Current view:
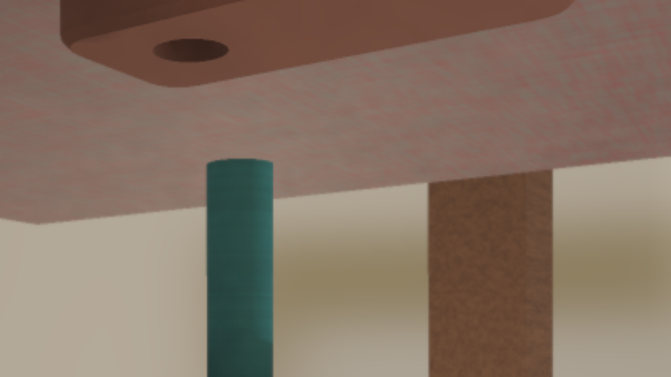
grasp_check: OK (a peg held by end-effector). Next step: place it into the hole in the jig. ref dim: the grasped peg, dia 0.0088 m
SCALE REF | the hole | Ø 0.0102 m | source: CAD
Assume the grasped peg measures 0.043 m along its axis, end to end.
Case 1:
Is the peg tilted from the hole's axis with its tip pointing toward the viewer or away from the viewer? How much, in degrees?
Toward, 1°
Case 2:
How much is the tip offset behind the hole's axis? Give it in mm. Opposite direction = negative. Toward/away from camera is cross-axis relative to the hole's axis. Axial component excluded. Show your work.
Tip at [239, 164], hole at [190, 50]
Gap along the axis ≈ 15.6 mm
Pushed straight in, it lands at [238, 44]
Its miss has a component of 5.7 px toward the viewer
Scale that way ≈ 2.36 px/mm
Offset = 5.7 / 2.36 = 2.4 mm
So: -2.4
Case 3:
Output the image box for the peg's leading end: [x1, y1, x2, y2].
[206, 158, 273, 169]
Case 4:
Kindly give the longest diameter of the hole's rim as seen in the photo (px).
76 px
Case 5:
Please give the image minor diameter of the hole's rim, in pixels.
24 px
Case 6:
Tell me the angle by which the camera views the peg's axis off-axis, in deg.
80°
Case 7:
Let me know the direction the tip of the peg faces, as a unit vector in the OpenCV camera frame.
[0.00, -1.00, -0.06]
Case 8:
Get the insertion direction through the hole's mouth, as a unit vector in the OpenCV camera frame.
[-0.01, -1.00, -0.04]
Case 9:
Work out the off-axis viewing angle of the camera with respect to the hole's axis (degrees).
73°
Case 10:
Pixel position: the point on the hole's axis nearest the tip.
[192, 168]
